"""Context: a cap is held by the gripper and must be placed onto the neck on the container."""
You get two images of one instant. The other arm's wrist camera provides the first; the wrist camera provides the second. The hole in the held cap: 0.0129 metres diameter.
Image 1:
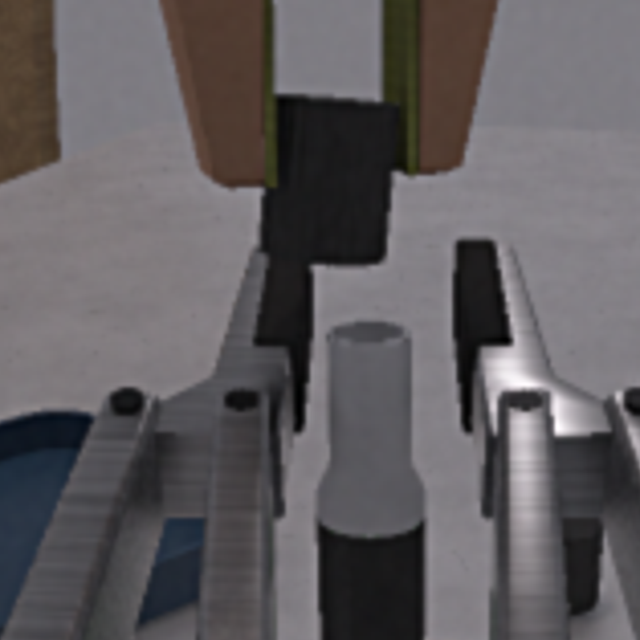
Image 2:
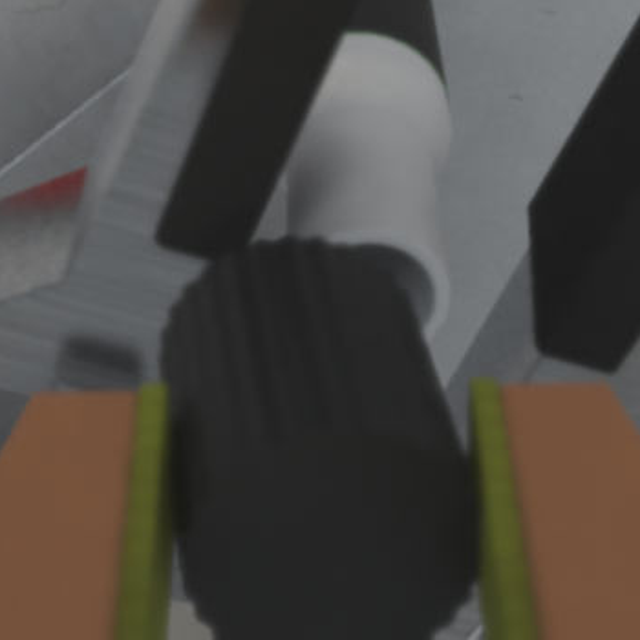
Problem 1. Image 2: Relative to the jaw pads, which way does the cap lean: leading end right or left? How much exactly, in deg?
left, 7°
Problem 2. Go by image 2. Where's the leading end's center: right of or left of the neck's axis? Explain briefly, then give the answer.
Leading end at (289, 350), neck at (368, 299)
Gap along the axis ≈ 10.9 mm
Pushed straight on, it lands at (289, 262)
Its miss has a component of 78.0 px left
Scale that way ≈ 13.59 px/mm
Offset = 78.0 / 13.59 = 5.7 mm
Answer: left
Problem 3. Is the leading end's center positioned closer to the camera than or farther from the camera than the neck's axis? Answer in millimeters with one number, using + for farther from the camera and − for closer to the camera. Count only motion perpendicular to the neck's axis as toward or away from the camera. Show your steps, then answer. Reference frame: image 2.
Image 2: leading end at (289, 350), neck at (368, 299)
Image 1: leading end at (321, 254), neck at (369, 331)
Let g be the gap along the axis, d the offset away from image 2's camera, and s the offset to the right in image 2
s ≈ -5.7 mm
In image 2 it looks 3.1 mm out along the axis: 0.56 g + 0.83 d + 0.03 s = 3.1
In image 1 it looks 10.8 mm out along the axis: 0.95 g - 0.28 d + 0.1 s = 10.8
Solving: g = 11.0 mm, d = -3.4 mm
Answer: -3.4
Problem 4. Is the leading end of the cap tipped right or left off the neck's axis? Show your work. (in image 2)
Leading end at (289, 350)
20 mm back along its center line: (330, 535)
If it were straight, that would be at (290, 550)
The difference has a component of 40.1 px right
At about 17.06 px/mm, that's 40.1 / 17.06 = 2.4 mm
Its tail end leans asin(2.4 / 20) = 7° that way, so its leading end points left
Answer: left
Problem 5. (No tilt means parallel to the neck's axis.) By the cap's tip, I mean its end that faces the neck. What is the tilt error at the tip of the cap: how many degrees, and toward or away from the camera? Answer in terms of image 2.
3° away from the camera
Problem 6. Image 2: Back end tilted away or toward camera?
toward
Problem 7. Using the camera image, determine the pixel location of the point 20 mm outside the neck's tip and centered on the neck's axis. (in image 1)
(368, 192)
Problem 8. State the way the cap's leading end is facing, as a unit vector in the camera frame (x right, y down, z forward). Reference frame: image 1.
[-0.09, 0.98, 0.17]
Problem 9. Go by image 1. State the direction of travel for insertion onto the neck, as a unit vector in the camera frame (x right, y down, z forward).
[0.00, 0.97, 0.25]
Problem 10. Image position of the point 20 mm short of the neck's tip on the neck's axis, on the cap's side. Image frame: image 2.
(381, 473)
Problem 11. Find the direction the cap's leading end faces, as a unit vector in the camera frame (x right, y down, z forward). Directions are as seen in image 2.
[-0.07, -0.42, 0.91]
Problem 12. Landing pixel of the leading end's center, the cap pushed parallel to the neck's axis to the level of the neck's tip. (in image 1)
(323, 329)
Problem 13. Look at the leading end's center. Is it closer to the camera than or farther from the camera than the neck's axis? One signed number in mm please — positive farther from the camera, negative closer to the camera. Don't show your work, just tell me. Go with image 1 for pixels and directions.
1.4
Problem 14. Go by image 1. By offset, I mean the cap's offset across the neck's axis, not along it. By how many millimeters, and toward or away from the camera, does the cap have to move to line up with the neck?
1.4 mm toward the camera.
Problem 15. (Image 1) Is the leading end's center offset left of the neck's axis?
yes
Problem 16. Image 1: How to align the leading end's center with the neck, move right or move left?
right
